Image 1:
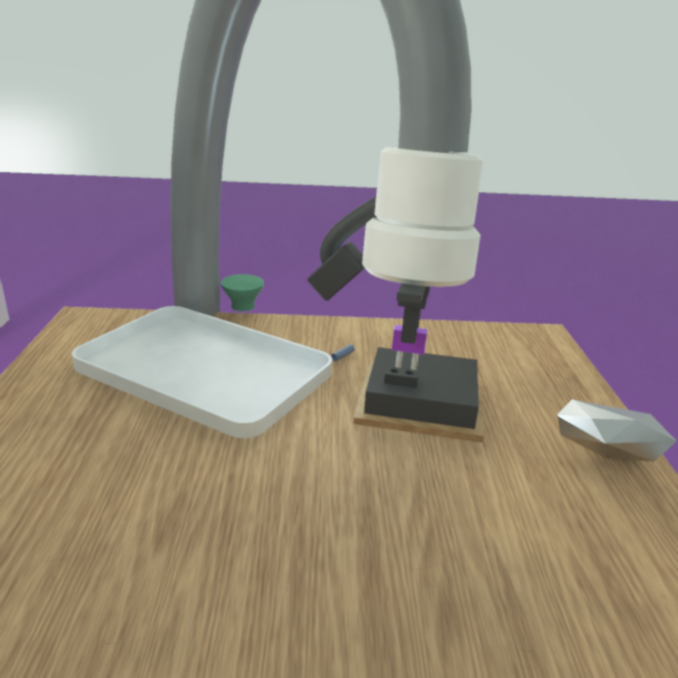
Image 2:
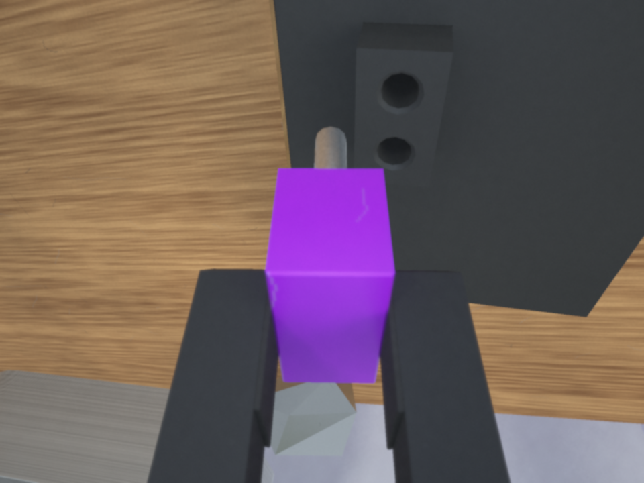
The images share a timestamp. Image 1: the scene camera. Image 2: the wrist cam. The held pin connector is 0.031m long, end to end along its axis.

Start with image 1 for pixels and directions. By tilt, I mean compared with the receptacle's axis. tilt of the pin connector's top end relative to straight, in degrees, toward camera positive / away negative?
-9°
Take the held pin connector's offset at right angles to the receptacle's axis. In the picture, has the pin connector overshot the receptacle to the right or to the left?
It has overshot to the right.
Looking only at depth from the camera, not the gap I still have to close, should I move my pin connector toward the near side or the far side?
Toward the far side.
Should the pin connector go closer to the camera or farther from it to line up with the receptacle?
Farther
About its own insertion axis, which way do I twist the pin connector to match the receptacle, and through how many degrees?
Counterclockwise, through 2 degrees.
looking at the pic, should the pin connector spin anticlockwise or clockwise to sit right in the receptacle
anticlockwise
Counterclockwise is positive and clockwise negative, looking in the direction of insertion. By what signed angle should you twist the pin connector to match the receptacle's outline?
+2°
